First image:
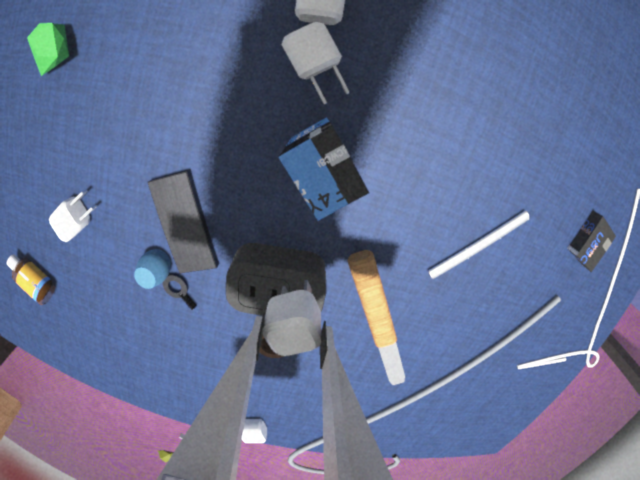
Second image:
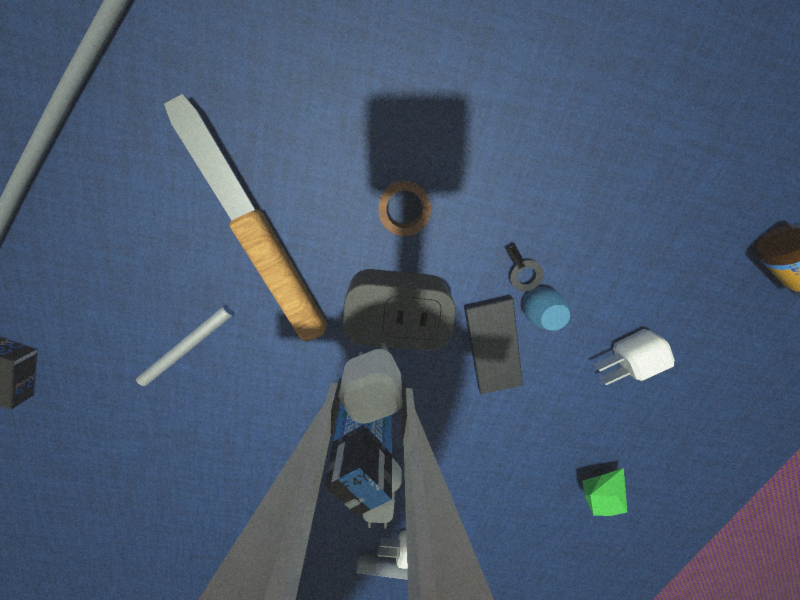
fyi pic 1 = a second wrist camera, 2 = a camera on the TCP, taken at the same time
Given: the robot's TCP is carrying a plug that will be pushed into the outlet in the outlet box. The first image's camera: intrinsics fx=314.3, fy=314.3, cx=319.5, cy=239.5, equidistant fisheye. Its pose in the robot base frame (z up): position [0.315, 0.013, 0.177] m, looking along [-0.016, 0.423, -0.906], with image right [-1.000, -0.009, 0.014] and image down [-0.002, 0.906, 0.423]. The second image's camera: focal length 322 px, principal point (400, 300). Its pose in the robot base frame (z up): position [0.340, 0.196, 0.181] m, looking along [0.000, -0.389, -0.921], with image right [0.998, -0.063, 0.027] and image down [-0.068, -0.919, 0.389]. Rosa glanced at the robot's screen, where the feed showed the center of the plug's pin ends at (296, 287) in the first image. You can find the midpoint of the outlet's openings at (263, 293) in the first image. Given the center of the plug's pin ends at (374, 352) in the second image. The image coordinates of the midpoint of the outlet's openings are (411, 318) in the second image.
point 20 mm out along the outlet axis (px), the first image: (258, 314)
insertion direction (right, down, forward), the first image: [-0.01, -0.42, 0.91]
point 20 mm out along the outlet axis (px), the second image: (414, 337)
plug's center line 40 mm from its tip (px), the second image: (370, 402)
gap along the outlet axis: 11 mm
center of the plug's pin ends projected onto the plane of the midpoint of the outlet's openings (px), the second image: (375, 341)
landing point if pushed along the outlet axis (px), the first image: (297, 276)
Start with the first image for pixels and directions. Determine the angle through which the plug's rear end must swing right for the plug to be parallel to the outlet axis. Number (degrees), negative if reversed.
0.4
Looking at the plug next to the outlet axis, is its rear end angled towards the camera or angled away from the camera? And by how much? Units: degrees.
away, 2.2°
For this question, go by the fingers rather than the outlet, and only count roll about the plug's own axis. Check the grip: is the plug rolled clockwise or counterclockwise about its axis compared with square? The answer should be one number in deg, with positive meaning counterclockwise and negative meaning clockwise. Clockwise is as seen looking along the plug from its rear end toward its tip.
29.1
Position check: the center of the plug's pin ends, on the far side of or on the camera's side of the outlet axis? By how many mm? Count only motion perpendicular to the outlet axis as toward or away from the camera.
camera's side, 16 mm
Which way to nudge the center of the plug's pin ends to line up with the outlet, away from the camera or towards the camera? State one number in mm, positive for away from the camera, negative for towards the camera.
16
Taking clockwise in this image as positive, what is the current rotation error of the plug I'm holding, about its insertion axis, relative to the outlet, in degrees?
-29.1°
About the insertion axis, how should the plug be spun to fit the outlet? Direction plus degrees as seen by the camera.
CW 29.1°
